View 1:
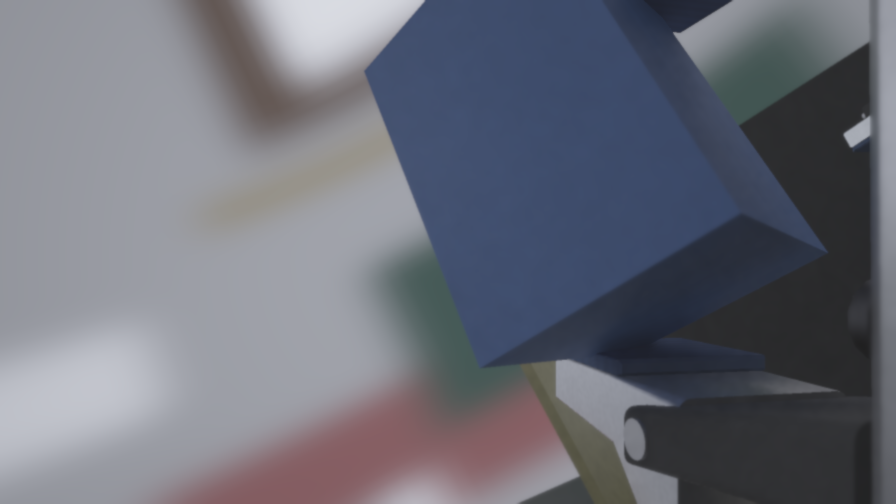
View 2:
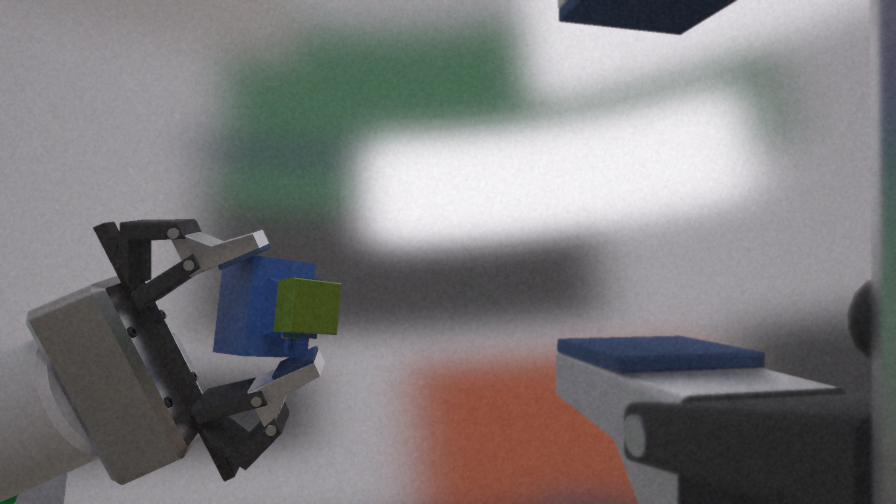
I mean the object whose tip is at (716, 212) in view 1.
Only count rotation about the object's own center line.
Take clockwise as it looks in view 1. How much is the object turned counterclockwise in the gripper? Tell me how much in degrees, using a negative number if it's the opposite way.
31
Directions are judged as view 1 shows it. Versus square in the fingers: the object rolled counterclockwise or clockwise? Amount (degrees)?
Counterclockwise, 31 degrees
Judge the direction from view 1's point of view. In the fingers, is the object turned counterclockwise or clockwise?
Counterclockwise
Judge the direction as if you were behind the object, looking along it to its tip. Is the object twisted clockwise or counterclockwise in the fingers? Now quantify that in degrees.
Counterclockwise, 31 degrees
